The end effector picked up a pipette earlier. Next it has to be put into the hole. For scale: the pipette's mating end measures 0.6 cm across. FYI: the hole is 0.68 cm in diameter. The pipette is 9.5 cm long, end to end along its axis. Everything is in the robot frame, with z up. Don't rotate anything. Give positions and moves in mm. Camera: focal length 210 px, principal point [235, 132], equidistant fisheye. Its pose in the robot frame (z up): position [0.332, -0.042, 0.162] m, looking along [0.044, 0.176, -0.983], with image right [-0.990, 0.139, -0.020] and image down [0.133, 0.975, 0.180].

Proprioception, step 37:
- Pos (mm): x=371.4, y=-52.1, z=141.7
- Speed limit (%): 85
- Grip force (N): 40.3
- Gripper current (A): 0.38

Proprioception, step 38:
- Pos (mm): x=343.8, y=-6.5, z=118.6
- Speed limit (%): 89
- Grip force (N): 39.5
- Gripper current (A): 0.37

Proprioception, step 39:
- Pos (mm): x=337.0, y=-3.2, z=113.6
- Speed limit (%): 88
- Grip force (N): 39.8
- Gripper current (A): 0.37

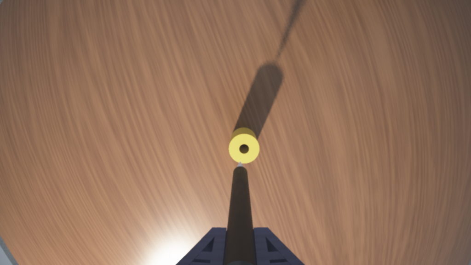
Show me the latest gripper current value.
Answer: 0.37 A
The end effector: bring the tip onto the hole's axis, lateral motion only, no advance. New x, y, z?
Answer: x=333.6, y=-9.1, z=113.6
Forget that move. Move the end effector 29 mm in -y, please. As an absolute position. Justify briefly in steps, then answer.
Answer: Now at x=337.0, y=-3.2, z=113.6
Move by x=0.0, y=-29.0, z=0.0
x: 337.0 + 0.0 = 337.0
y: -3.2 - 29.0 = -32.2
z: 113.6 + 0.0 = 113.6
Answer: x=337.0, y=-32.2, z=113.6
